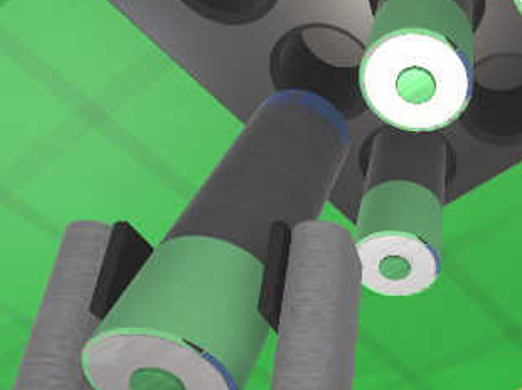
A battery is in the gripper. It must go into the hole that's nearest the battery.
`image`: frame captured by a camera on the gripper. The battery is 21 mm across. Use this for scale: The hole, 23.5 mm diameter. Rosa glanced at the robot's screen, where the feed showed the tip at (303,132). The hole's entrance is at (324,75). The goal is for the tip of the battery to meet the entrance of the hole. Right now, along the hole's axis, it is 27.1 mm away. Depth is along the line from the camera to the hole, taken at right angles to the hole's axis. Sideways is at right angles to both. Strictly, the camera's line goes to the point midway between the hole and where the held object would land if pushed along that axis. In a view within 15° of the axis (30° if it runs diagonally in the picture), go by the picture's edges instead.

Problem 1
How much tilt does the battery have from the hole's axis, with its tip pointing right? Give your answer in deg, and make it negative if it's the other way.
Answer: 5
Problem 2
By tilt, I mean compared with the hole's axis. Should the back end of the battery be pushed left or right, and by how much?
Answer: Right, 5°
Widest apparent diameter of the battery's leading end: 99 px
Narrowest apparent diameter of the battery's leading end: 78 px
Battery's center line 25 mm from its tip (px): (266,196)
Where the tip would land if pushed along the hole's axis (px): (324,75)
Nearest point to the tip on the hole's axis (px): (303,132)
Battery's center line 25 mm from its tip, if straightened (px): (277,201)
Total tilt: 5°
